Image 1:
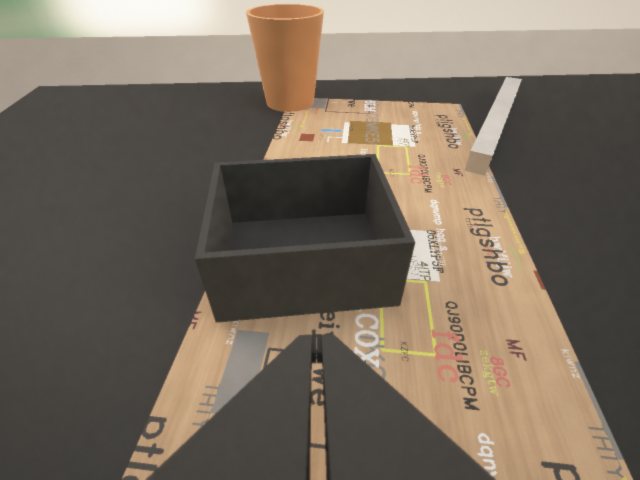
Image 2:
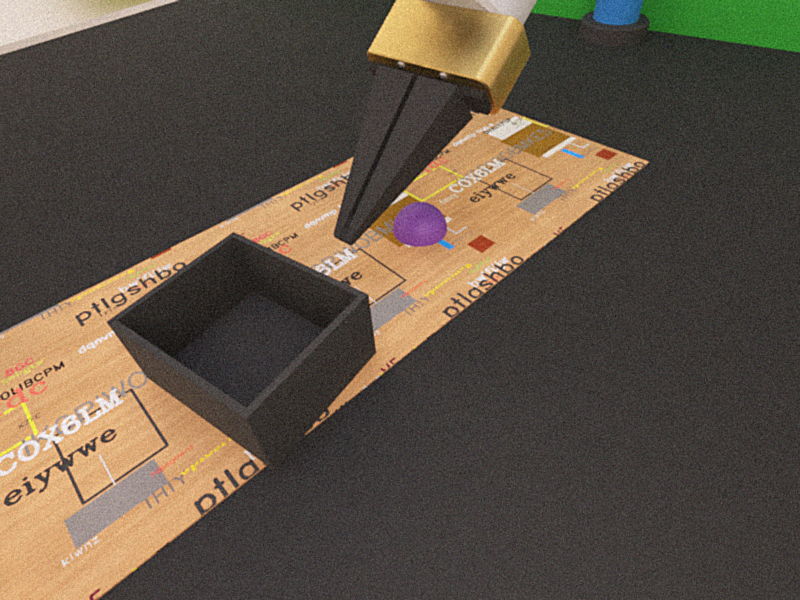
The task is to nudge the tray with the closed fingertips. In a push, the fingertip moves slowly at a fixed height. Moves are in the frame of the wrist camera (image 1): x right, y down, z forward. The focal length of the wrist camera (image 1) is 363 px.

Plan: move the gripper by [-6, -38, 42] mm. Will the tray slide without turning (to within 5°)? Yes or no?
Yes

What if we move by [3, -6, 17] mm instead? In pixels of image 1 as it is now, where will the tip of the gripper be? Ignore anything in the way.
[323, 317]

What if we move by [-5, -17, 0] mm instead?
[306, 298]
